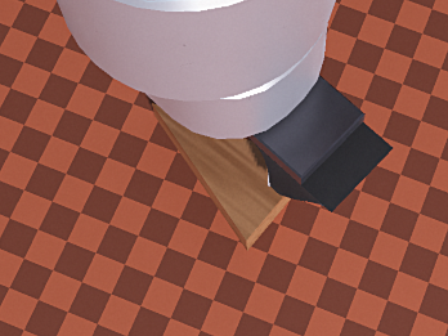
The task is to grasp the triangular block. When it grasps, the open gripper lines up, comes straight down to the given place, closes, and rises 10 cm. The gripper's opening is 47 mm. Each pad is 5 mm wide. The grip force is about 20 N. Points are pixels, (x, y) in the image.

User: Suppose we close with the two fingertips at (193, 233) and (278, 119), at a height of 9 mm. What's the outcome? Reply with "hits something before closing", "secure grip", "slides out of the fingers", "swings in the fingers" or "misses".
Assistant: secure grip
